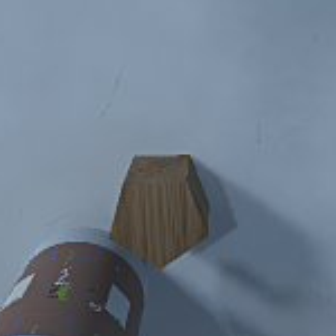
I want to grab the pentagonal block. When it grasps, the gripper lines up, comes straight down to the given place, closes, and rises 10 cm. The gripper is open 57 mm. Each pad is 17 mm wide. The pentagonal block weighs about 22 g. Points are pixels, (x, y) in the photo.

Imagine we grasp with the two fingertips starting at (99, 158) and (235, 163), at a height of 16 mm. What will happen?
It's held firmly, and lifts cleanly.
